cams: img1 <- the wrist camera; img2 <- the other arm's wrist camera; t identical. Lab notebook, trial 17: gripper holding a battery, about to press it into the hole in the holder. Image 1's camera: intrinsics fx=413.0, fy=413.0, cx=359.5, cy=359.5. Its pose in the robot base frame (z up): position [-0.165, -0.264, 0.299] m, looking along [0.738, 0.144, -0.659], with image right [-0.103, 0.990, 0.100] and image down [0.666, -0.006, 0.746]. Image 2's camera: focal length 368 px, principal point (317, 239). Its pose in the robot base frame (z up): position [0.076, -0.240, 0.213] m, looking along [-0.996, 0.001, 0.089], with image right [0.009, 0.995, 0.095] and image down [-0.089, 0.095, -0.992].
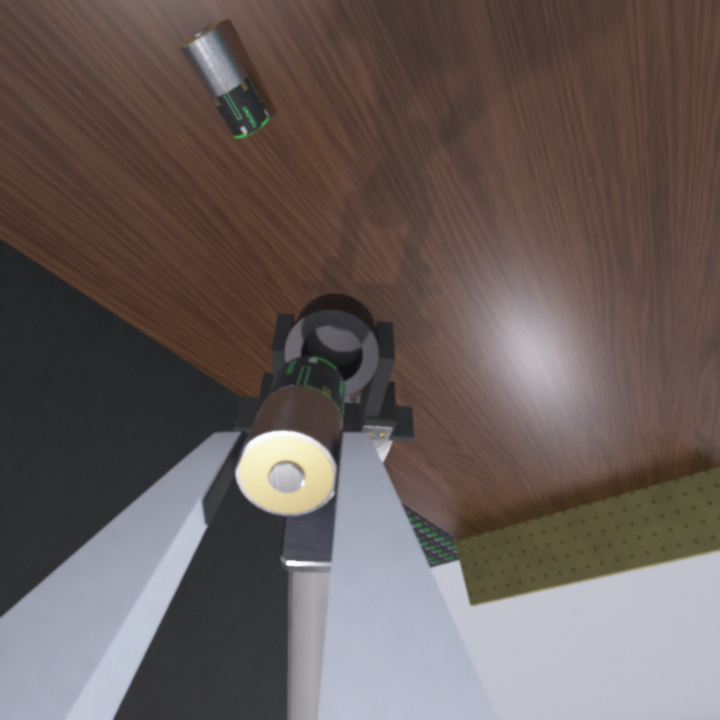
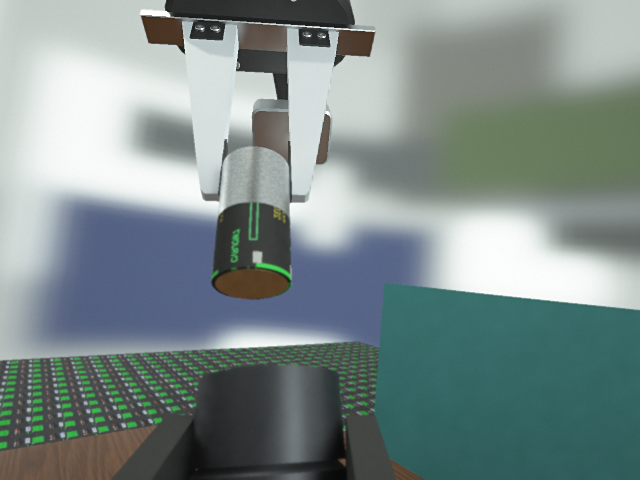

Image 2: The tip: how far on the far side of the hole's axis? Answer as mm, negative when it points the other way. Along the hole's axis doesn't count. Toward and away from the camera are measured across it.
-1.2

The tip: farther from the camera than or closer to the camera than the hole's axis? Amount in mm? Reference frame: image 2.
closer, 1.2 mm

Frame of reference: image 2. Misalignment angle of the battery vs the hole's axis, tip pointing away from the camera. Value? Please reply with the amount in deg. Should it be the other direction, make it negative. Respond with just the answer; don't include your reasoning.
0
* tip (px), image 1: (309, 388)
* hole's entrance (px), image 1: (331, 355)
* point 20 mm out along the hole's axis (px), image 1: (328, 374)
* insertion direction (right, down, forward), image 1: [0.00, -0.37, 0.93]
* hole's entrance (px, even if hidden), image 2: (270, 380)
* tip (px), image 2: (252, 285)
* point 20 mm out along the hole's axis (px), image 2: (270, 314)
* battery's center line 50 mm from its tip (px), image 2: (256, 169)
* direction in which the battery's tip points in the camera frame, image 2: [0.06, 0.86, -0.51]
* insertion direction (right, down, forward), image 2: [0.06, 0.86, -0.51]
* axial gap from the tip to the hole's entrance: 29.6 mm
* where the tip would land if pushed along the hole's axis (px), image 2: (248, 380)
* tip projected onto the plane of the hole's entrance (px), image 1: (317, 358)
